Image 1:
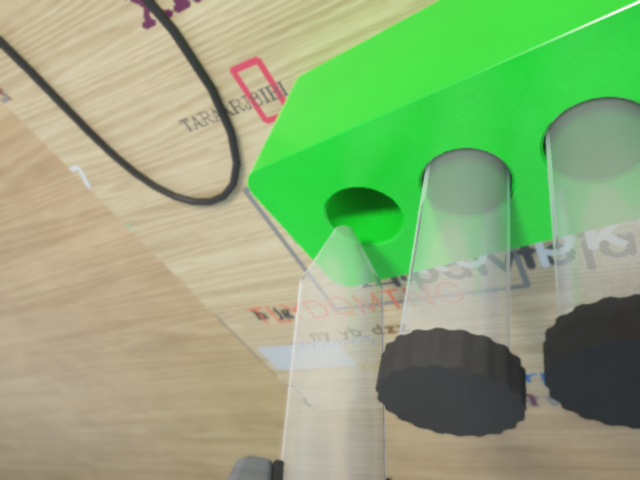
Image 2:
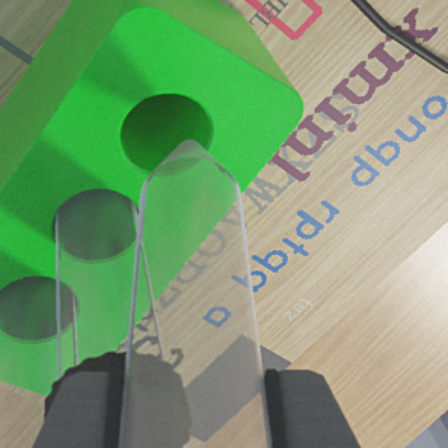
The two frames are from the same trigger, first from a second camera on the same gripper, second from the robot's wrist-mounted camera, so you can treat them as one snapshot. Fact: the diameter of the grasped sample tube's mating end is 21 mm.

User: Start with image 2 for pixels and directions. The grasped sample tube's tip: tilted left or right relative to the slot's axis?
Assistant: right
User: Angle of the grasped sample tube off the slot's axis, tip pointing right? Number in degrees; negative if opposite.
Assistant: +9.9
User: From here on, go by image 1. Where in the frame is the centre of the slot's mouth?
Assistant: (363, 218)
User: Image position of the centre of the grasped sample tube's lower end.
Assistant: (343, 231)
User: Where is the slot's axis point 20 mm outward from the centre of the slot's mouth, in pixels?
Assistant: (349, 272)
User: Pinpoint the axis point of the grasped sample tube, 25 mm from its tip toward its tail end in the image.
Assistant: (340, 309)
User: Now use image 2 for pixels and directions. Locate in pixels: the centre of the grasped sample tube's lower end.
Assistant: (189, 149)
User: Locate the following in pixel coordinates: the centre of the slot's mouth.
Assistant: (166, 135)
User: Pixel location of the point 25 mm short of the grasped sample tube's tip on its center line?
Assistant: (190, 218)
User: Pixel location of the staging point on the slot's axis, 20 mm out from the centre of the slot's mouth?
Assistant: (180, 182)
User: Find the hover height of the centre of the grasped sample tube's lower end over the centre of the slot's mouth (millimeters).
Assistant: 8
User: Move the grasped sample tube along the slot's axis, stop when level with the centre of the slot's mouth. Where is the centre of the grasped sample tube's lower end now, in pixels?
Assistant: (184, 132)
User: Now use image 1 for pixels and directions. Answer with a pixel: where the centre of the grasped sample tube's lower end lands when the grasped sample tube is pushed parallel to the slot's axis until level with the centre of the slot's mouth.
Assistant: (349, 212)
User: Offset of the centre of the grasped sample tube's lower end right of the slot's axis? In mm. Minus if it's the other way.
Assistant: -4
